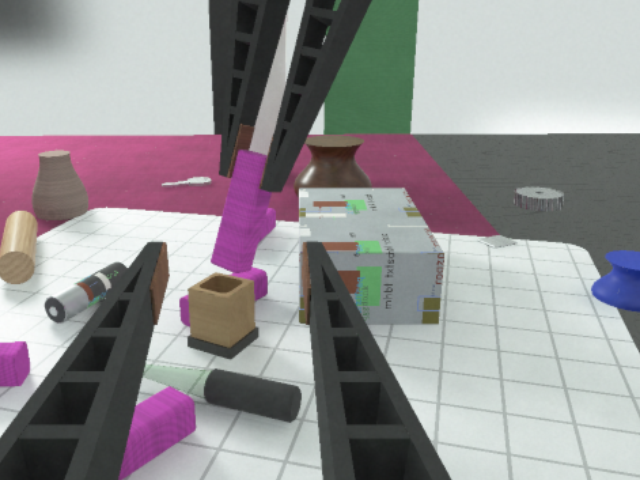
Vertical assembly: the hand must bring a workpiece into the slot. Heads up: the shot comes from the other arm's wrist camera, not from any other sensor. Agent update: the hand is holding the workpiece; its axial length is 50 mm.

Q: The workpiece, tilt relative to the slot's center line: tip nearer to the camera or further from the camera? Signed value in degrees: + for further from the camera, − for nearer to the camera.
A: -6
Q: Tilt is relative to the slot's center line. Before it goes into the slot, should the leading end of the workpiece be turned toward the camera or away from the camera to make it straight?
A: away
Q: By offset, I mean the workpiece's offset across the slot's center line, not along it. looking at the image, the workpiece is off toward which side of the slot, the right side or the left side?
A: the right side
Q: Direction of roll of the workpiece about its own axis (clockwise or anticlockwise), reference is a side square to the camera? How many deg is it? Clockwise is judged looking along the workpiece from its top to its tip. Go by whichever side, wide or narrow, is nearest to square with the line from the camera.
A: 29 degrees clockwise
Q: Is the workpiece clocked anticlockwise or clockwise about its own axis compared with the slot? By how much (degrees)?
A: 1 degree anticlockwise
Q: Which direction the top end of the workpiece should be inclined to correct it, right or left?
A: It should be inclined to the left.
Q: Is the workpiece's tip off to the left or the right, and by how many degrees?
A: The left, 16°
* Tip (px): (230, 266)
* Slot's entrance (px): (221, 284)
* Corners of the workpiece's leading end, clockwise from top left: (207, 262), (225, 259), (253, 270), (236, 274)
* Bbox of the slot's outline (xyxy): [196, 274, 245, 294]
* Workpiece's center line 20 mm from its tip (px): (242, 222)
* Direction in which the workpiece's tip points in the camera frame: [-0.26, 0.94, 0.20]
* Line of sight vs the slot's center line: 66 degrees
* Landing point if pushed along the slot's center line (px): (231, 286)
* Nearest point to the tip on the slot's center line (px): (220, 264)
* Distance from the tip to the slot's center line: 5.3 mm
